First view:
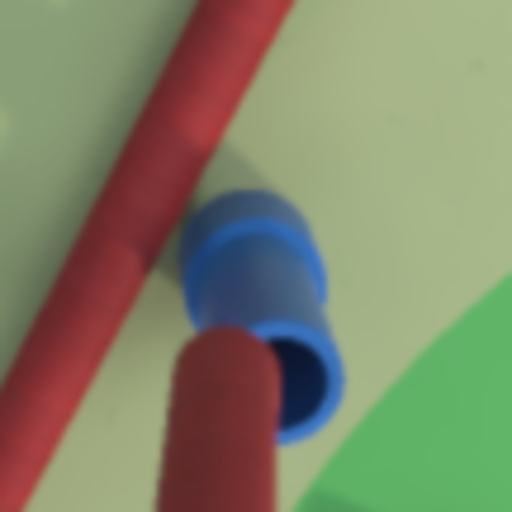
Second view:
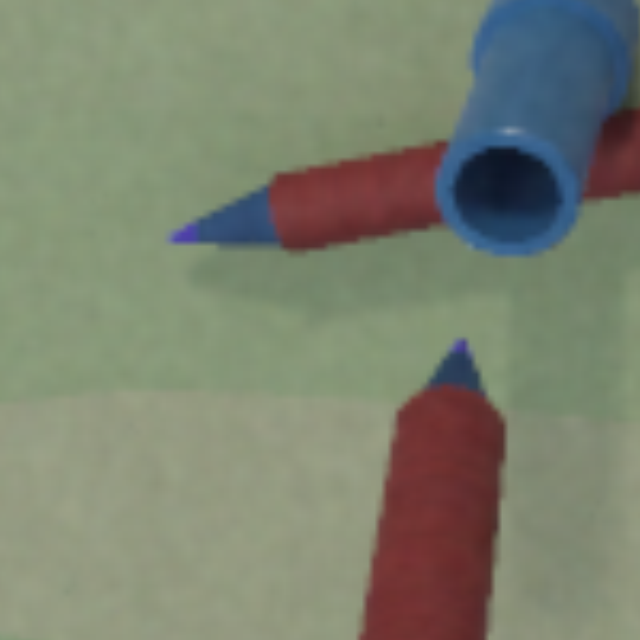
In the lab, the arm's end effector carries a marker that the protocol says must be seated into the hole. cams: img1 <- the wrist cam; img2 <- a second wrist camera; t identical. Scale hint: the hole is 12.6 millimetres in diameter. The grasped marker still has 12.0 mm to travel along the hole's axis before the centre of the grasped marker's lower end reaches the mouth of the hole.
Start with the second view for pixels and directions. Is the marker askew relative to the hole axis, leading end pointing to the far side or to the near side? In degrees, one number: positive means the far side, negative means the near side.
-1
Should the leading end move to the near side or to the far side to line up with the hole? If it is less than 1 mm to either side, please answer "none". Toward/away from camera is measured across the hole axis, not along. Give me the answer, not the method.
near side
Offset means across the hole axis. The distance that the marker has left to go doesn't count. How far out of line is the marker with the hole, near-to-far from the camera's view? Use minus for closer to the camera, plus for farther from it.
+14.0 mm
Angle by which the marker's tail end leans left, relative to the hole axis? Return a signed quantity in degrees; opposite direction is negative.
-6
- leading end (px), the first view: (229, 322)
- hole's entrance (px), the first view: (280, 384)
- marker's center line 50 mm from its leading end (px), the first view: (216, 491)
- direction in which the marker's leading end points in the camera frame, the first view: [0.05, -0.53, 0.85]
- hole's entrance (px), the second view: (507, 195)
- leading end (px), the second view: (461, 343)
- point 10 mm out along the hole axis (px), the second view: (494, 233)
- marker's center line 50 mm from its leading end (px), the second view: (426, 616)
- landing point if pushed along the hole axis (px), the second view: (477, 294)
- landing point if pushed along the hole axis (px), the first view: (223, 293)
